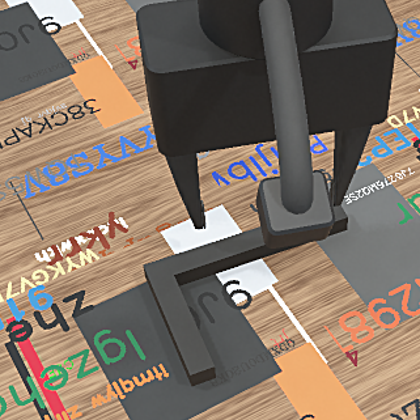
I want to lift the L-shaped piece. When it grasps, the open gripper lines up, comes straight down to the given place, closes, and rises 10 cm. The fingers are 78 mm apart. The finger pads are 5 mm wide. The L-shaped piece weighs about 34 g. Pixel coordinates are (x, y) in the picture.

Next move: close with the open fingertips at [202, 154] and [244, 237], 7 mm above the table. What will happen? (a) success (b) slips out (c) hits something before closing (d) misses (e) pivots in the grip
c
